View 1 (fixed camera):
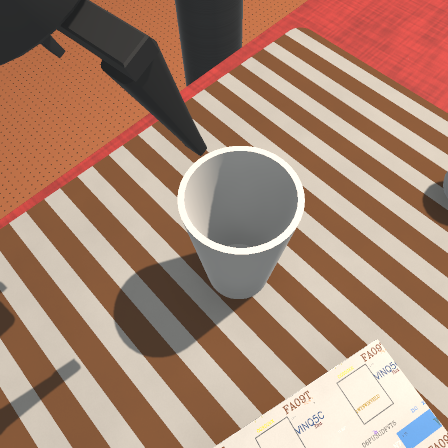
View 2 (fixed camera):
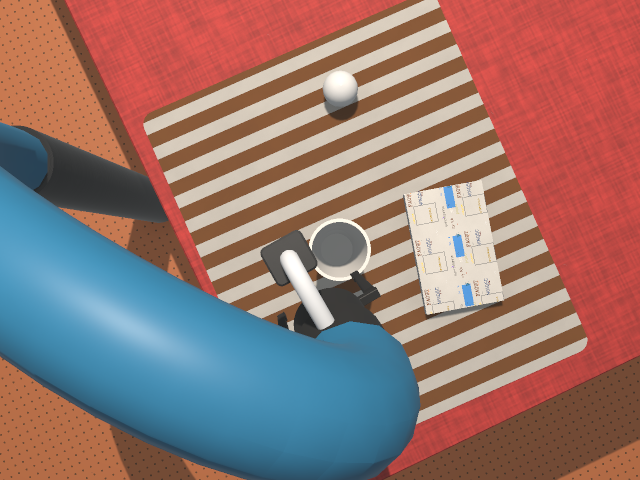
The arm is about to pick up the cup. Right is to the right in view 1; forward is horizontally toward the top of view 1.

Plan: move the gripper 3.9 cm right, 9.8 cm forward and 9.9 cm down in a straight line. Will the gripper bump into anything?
No
